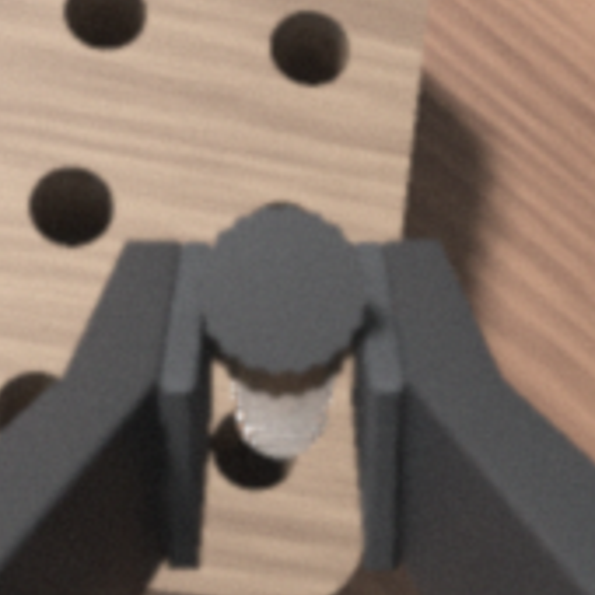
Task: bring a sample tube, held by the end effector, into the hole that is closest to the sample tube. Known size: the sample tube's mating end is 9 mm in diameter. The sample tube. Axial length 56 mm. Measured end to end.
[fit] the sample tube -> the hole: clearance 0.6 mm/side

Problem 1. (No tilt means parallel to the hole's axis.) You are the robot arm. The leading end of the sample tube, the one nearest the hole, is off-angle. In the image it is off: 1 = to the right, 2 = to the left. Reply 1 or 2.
1

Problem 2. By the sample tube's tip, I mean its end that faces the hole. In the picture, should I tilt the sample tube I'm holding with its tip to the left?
Yes

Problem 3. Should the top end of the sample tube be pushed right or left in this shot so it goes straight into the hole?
Right.

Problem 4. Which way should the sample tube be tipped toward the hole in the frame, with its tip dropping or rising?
dropping

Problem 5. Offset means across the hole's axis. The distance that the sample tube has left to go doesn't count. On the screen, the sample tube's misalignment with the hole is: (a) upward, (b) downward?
(b) downward

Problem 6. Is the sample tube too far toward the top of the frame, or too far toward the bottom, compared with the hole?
Too far toward the bottom
